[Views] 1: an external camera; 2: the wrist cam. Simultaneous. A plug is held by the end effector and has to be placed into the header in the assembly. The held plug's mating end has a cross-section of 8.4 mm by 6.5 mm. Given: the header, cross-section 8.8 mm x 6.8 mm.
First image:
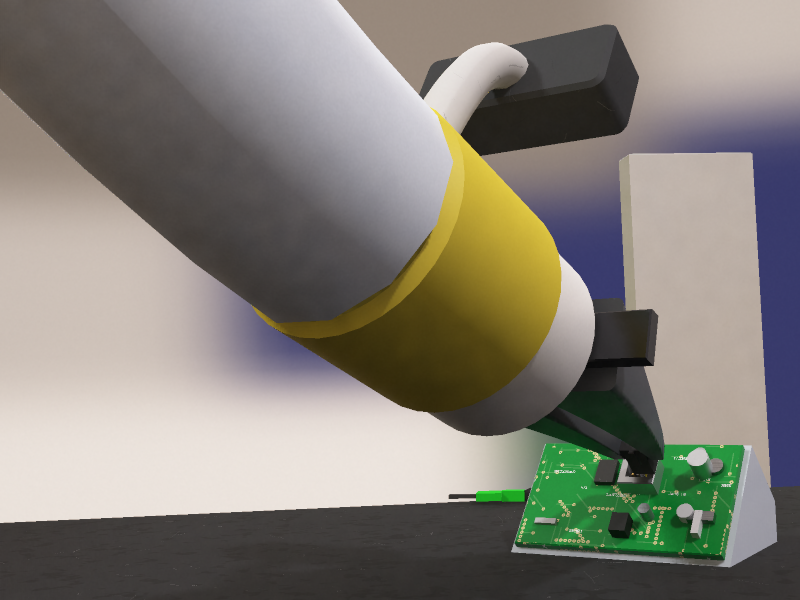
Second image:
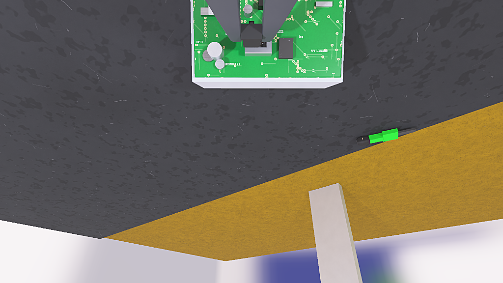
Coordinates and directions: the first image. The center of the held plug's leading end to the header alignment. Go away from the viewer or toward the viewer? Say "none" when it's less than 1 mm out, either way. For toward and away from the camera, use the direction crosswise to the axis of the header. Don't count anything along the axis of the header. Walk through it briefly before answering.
The first image: leading end at (646, 467), header at (637, 469)
The second image: leading end at (251, 41), header at (258, 40)
Let g be the gap along the axis, d the offset away from the first image's camera, and s the offset to the right in the first image
s ≈ 3.3 mm
In the first image it looks -0.8 mm out along the axis: 0.65 g + 0.76 d = -0.8
In the second image it looks -0.5 mm out along the axis: 0.27 g - 0.74 d - 0.61 s = -0.5
Solving: g = 0.8 mm, d = -1.7 mm
Answer: away
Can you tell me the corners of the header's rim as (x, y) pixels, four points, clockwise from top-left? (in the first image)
(628, 462), (650, 462), (646, 477), (624, 476)
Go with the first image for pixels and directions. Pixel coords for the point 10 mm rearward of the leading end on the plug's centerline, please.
(638, 452)
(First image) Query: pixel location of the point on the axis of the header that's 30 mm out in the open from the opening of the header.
(612, 421)
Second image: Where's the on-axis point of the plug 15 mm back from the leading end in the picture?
(251, 31)
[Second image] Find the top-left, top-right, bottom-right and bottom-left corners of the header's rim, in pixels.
(250, 34), (266, 34), (266, 47), (250, 47)
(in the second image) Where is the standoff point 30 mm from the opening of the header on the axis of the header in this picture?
(260, 19)
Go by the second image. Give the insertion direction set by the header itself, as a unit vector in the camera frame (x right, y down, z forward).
[0.00, -0.11, 0.99]
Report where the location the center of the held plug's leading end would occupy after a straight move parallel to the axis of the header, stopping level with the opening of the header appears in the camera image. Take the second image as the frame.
(251, 41)
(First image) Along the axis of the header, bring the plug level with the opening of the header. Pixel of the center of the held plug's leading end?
(646, 468)
